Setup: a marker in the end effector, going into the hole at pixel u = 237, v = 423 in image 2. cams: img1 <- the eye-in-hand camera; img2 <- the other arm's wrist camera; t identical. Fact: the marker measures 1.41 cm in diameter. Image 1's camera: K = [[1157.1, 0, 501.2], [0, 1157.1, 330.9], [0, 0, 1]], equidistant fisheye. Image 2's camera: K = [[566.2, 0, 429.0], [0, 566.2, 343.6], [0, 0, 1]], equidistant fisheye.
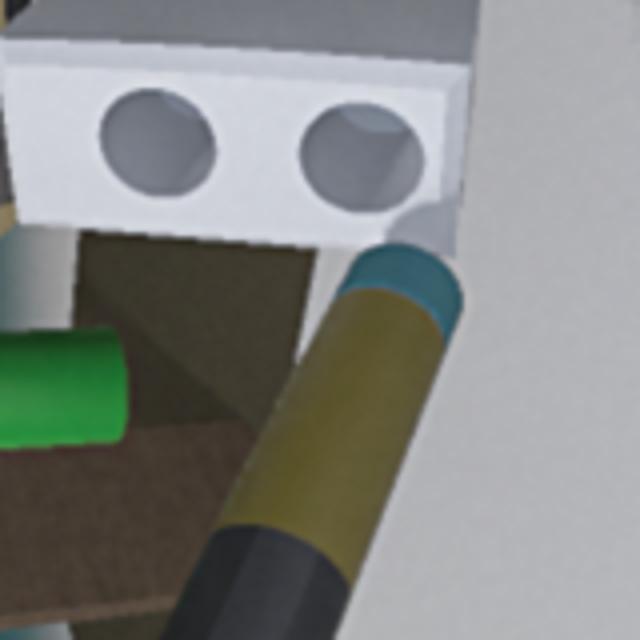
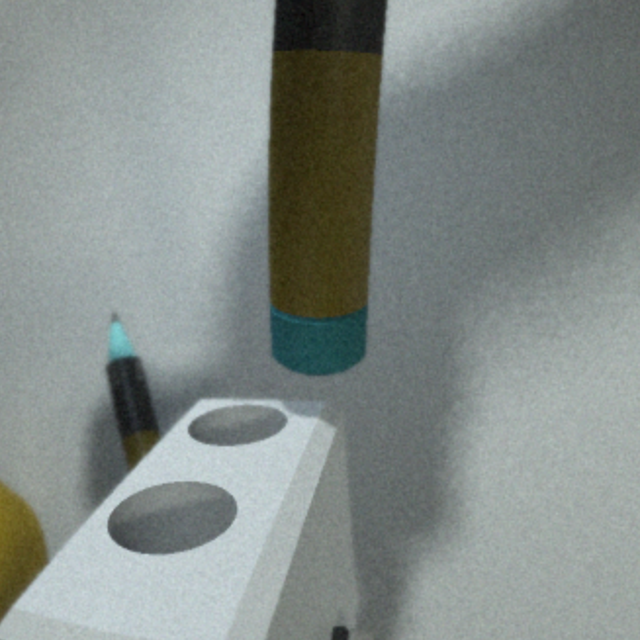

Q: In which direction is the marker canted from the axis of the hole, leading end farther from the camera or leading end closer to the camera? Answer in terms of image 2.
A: farther
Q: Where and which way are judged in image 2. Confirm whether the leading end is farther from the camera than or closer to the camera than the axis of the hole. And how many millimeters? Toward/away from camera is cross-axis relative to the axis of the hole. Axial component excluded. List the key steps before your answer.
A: Image 2: leading end at [318, 355], hole at [237, 423]
Image 1: leading end at [407, 287], hole at [361, 159]
Let g be the gap along the axis, d the offset away from image 2's camera, and s the offset to the right in image 2
s ≈ 12.9 mm
In image 2 it looks 8.5 mm out along the axis: 0.92 g + 0.39 d - 0.03 s = 8.5
In image 1 it looks 9.1 mm across the axis (right is positive): 0.88 d + 0.48 s = 9.1
Solving: g = 8.3 mm, d = 3.3 mm
=> farther, 3.3 mm
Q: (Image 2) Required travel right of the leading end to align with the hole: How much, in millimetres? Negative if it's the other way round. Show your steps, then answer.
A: Leading end at [318, 355], hole at [237, 423]
Gap along the axis ≈ 8.3 mm
Pushed straight in, it lands at [322, 407]
Its miss has a component of 85.9 px right
Scale that way ≈ 6.64 px/mm
Offset = 85.9 / 6.64 = 12.9 mm
=> -12.9
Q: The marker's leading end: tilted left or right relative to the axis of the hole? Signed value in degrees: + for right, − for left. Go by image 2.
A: -2
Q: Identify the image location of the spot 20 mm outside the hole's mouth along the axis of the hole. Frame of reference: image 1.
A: [335, 251]
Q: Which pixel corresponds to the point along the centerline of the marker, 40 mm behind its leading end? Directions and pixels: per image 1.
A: [286, 553]
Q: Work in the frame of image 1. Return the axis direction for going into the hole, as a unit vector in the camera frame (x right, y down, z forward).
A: [0.03, -0.59, 0.81]
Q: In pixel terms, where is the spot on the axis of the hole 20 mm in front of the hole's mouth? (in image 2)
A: [223, 287]
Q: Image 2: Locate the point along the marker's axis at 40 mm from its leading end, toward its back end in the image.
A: [326, 74]
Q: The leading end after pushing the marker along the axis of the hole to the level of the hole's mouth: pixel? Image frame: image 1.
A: [414, 248]
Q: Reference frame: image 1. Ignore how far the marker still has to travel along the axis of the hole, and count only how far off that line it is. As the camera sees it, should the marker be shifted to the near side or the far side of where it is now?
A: the near side
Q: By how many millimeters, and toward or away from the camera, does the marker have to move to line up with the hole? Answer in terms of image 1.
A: 10.4 mm toward the camera.
